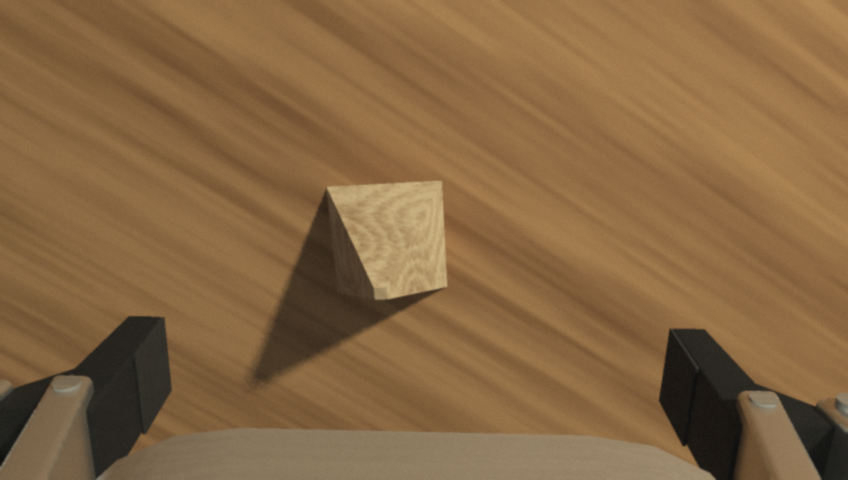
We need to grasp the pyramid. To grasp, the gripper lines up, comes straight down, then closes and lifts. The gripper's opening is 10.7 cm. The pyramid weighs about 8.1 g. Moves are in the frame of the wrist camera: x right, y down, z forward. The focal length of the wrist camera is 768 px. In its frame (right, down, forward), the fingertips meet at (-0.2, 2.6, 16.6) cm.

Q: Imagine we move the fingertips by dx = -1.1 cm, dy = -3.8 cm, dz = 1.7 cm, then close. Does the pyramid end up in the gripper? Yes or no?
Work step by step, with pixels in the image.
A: Open fingertips: (147, 184) and (597, 194)
Their height above the table: 2.5 cm
Way in: clear.
Between the pads: nothing. They close 0.6 cm to the side of it.
Answer: No

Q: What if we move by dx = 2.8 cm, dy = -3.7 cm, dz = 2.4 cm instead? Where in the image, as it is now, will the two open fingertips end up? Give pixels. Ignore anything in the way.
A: (312, 189) and (745, 200)

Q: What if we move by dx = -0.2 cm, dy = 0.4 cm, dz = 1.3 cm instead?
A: (177, 363) and (636, 373)

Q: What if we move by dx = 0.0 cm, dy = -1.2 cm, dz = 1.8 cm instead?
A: (194, 294) and (639, 304)

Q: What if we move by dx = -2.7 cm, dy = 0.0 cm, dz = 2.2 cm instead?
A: (87, 340) and (524, 350)

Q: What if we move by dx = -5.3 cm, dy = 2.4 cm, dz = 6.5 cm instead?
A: (62, 403) and (419, 411)
